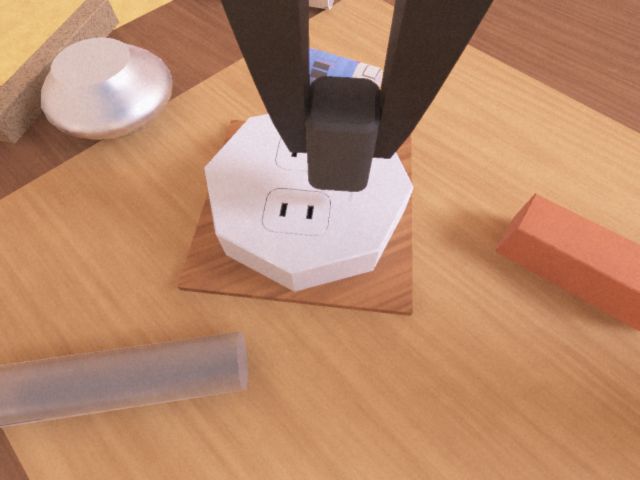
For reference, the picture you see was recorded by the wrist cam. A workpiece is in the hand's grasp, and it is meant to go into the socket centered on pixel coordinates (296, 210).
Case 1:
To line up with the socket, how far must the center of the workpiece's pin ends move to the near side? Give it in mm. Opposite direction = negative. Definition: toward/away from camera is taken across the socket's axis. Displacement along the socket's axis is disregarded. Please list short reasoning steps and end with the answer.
Tip at (336, 194), socket at (296, 210)
Gap along the axis ≈ 8.2 mm
Pushed straight in, it lands at (335, 204)
Its miss has a component of 5.8 px to the far side
Scale that way ≈ 1.75 px/mm
Offset = 5.8 / 1.75 = 3.3 mm
Answer: 3.3
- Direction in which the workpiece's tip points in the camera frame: [0.00, 0.48, 0.88]
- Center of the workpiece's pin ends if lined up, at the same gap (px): (295, 201)
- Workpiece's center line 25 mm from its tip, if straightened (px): (339, 158)
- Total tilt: 0°
